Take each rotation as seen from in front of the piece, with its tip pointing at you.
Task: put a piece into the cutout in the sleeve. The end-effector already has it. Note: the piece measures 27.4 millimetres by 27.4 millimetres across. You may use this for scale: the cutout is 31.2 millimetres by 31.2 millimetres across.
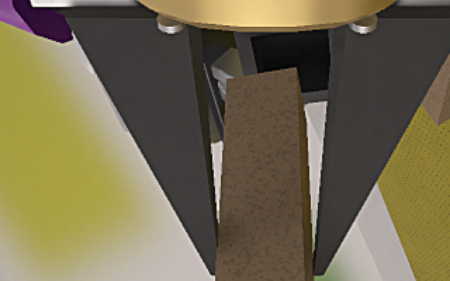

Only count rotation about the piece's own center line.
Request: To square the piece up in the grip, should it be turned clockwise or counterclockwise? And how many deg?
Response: 11° counterclockwise
